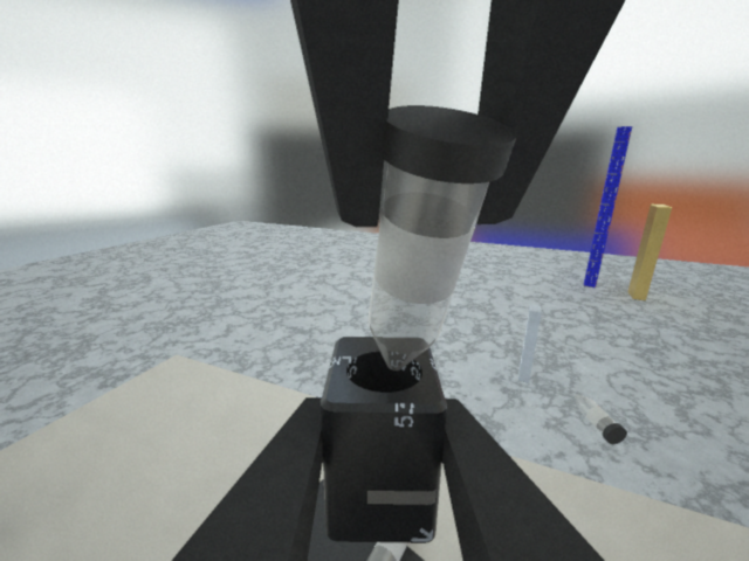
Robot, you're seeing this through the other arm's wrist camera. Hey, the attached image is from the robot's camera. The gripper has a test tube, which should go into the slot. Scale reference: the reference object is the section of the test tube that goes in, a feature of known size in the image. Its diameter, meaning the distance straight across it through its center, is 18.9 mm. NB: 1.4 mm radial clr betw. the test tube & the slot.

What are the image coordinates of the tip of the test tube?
[395, 363]
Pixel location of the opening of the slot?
[384, 369]
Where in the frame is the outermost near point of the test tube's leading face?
[394, 370]
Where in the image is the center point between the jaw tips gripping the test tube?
[424, 221]
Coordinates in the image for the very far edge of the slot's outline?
[385, 351]
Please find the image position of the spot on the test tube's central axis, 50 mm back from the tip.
[429, 208]
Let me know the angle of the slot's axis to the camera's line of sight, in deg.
58.4 degrees
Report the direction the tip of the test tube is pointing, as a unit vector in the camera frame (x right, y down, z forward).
[-0.10, 0.77, 0.62]
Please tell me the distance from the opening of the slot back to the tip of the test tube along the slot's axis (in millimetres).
1 mm
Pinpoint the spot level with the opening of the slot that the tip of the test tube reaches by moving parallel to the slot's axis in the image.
[394, 366]
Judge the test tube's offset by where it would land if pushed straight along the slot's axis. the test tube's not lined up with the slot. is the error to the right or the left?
to the right
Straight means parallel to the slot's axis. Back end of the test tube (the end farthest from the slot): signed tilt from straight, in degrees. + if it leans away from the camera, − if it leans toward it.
-21.3°
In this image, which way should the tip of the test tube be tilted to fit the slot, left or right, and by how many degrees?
Right, 6.5 degrees
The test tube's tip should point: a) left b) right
b
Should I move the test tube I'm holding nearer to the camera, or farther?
I should move it nearer.
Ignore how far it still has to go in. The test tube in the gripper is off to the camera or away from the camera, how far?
Away from the camera, 2 mm.
